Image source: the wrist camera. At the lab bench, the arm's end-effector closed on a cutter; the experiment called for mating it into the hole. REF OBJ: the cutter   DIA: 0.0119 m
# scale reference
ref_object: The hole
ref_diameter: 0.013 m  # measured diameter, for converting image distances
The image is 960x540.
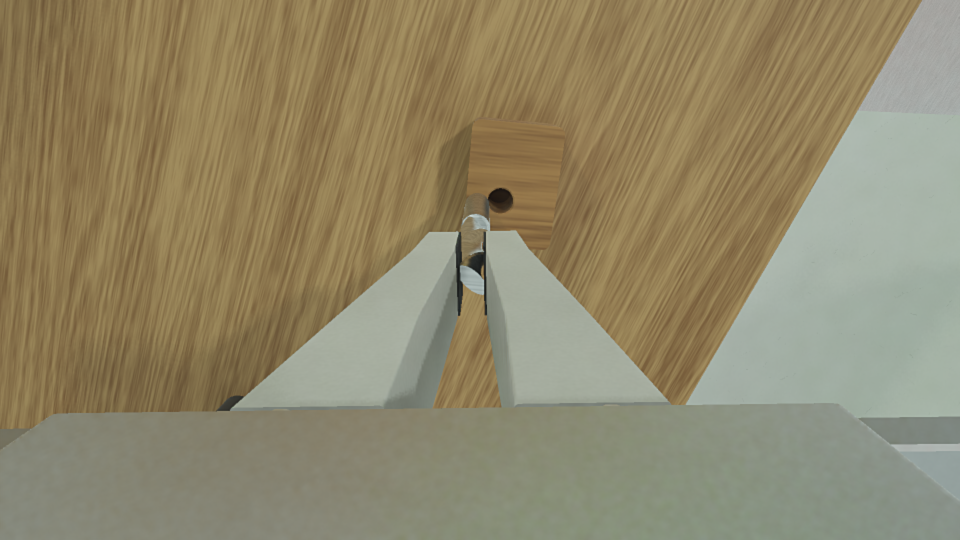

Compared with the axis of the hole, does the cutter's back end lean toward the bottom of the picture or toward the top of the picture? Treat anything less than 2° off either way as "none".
none

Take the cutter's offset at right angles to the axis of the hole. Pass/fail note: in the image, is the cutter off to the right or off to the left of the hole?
Off to the left

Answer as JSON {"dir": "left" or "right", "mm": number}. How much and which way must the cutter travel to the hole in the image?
{"dir": "right", "mm": 11.7}

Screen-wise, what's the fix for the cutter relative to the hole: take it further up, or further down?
Take it further up on the screen.

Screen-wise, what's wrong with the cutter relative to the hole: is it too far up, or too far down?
It's too far down on the screen.

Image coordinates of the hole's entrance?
(500, 201)

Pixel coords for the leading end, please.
(477, 204)

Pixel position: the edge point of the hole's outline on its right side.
(513, 201)

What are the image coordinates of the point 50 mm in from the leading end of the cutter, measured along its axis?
(475, 228)

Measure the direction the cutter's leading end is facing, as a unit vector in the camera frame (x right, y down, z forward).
[0.01, -0.32, 0.95]

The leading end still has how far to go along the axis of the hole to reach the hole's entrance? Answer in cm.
Hard to tell when looking along the axis: probably 0.00 to 1.20 cm. A look from the side would help.

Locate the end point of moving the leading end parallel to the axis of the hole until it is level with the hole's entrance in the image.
(477, 203)

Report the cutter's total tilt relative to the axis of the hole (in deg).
0°
